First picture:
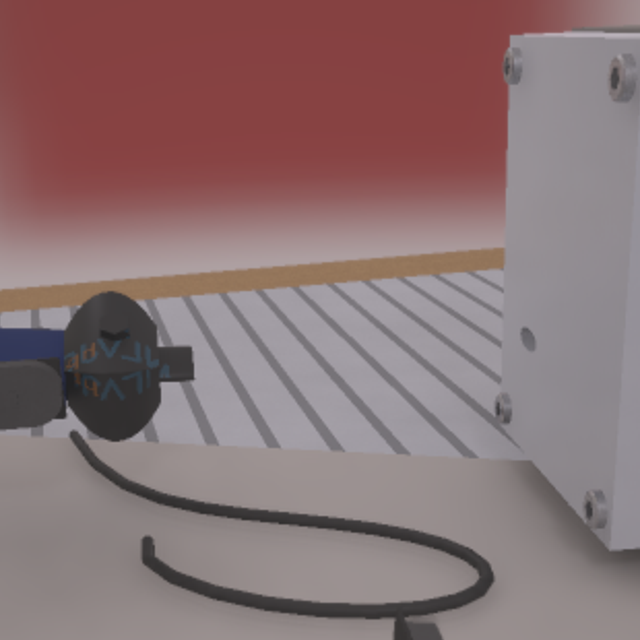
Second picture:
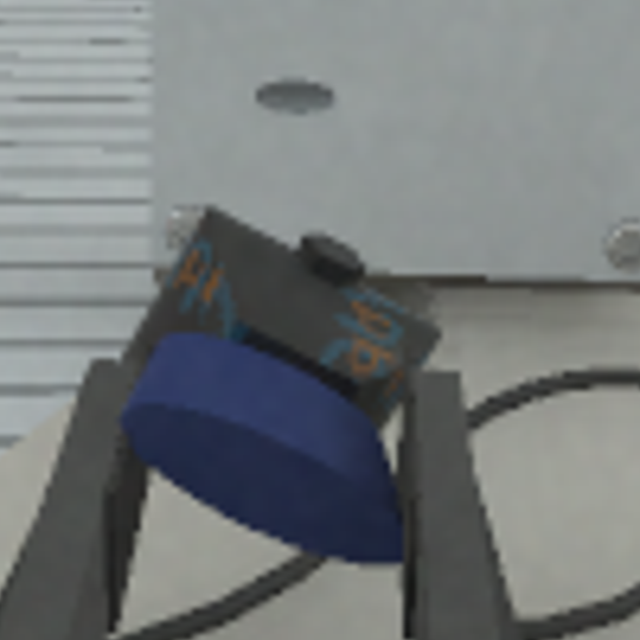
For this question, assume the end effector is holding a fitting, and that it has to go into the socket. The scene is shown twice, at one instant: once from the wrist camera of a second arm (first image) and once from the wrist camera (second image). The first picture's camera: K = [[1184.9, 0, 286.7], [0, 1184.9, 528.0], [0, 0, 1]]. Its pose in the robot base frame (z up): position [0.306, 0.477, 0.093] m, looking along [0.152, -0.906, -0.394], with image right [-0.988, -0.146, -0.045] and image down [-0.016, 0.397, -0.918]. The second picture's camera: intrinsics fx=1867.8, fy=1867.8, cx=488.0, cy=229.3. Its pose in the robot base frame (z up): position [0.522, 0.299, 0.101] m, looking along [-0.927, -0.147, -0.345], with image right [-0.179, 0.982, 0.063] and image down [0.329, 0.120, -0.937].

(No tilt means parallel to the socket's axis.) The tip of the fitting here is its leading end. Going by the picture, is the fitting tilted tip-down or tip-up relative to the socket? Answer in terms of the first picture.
tip-down

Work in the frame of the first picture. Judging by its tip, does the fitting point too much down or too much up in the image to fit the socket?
down

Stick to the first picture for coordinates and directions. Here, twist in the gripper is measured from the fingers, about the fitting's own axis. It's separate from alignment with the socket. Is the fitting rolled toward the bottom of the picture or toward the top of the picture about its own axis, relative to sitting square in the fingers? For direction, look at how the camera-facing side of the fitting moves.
Down

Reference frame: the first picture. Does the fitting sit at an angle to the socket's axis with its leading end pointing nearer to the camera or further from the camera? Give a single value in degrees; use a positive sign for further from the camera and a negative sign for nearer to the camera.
1.5

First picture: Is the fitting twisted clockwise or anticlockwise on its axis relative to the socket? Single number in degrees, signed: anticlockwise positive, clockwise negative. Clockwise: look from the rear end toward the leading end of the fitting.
-27.5

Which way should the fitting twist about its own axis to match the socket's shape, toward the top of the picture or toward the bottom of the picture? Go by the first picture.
Up
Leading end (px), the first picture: [193, 363]
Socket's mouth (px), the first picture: [528, 339]
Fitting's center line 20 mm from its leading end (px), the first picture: [91, 367]
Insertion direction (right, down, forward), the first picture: [0.99, -0.08, 0.08]
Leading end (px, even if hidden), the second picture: [278, 295]
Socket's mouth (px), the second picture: [295, 97]
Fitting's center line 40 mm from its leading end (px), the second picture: [269, 476]
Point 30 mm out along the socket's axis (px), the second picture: [288, 170]
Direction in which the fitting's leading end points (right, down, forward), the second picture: [-0.09, -0.31, 0.95]
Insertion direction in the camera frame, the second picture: [-0.07, -0.35, 0.93]
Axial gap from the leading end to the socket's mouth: 68.1 mm
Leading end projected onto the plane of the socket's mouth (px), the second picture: [296, 96]
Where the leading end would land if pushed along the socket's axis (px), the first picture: [528, 339]
